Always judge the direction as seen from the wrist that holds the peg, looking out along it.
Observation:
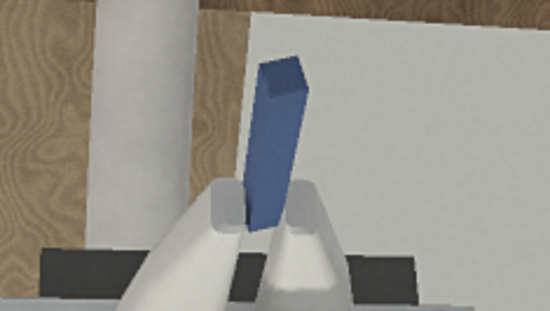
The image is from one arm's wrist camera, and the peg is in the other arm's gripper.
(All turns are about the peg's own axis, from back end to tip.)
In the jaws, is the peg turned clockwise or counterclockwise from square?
Clockwise
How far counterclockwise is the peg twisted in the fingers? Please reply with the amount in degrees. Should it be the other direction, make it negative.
-14
